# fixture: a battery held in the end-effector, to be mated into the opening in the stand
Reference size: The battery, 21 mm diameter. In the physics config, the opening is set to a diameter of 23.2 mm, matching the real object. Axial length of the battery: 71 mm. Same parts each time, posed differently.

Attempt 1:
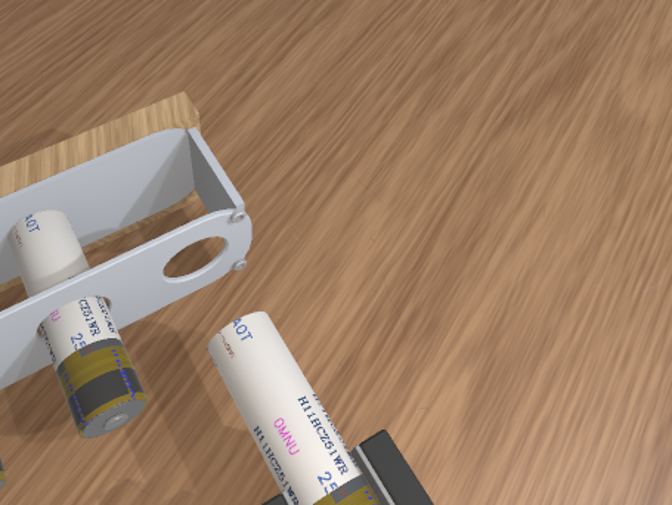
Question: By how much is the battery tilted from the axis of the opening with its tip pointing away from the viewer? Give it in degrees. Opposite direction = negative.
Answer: 0
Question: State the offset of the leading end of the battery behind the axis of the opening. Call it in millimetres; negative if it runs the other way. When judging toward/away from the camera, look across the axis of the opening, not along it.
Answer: -2.1
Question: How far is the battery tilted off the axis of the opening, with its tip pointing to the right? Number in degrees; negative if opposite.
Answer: 0
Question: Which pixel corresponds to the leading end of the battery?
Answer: [237, 331]
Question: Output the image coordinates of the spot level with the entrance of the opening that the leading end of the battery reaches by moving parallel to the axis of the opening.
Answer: [195, 257]

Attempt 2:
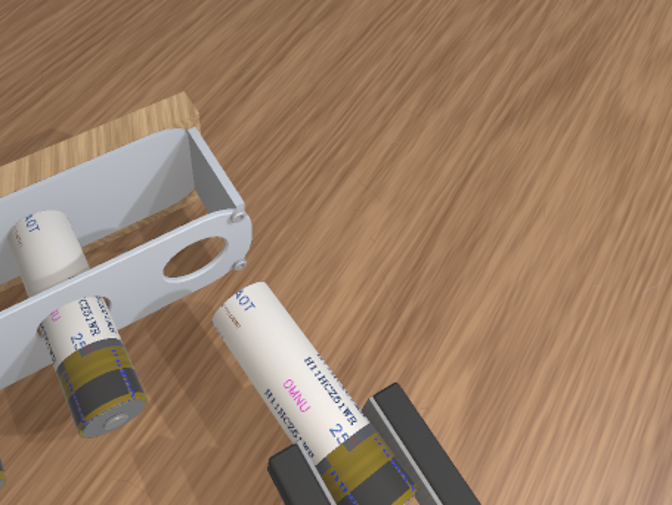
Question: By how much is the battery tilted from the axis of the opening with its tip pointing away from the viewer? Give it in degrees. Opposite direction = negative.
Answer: -2
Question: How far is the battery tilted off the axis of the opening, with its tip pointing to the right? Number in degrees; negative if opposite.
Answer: -5
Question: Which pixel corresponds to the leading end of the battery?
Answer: [239, 302]
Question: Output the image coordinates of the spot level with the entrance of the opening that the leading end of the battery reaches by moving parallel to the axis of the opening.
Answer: [210, 253]

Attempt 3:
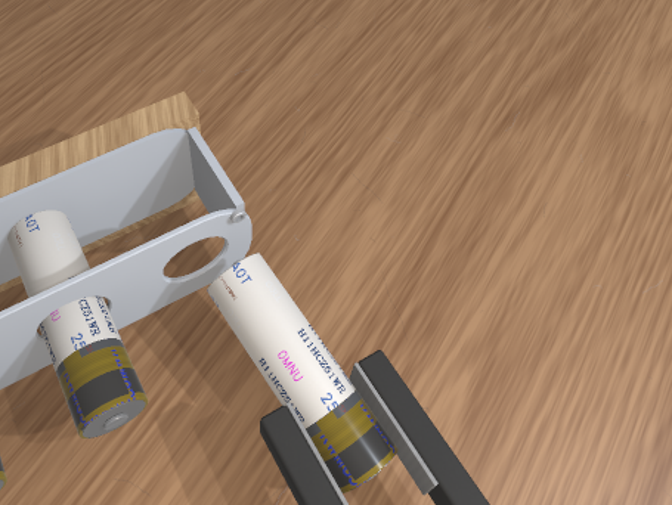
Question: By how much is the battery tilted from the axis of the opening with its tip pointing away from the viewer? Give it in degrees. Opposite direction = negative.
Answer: -12
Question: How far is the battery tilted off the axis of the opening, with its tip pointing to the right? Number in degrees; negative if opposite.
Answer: -4
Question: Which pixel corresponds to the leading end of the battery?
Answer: [233, 271]
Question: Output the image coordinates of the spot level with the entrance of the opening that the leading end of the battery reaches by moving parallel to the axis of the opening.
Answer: [219, 248]

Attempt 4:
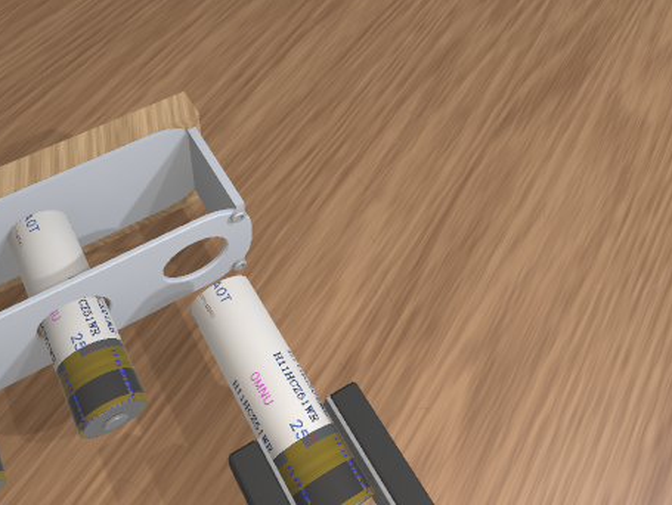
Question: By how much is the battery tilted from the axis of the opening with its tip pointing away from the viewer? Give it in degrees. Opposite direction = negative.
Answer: 0
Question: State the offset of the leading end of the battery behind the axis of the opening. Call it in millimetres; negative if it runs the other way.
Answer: 1.6
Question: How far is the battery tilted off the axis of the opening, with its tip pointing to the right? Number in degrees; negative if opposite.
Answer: 0
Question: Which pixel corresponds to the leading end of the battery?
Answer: [219, 294]
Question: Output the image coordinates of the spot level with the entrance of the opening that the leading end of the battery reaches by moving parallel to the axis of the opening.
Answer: [199, 260]
